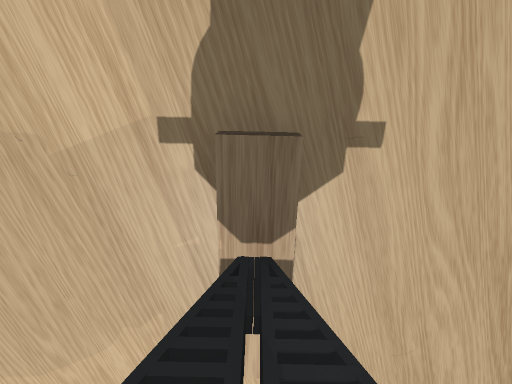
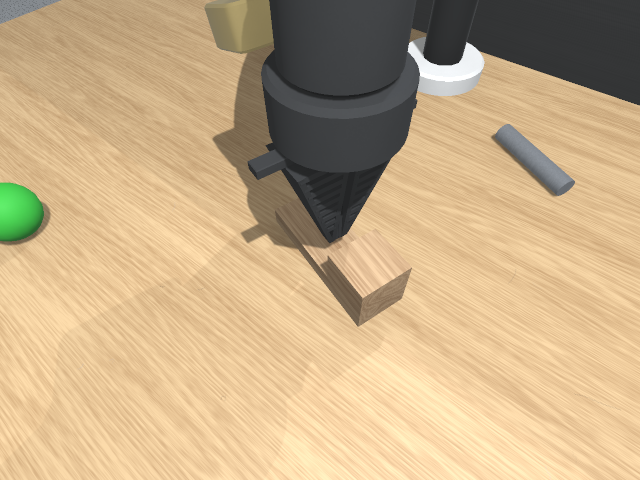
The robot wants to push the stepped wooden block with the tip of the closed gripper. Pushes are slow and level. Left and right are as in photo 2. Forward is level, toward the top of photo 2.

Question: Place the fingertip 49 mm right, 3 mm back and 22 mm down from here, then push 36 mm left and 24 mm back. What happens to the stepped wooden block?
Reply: It slides, and turns clockwise by about 35° (seen from above).
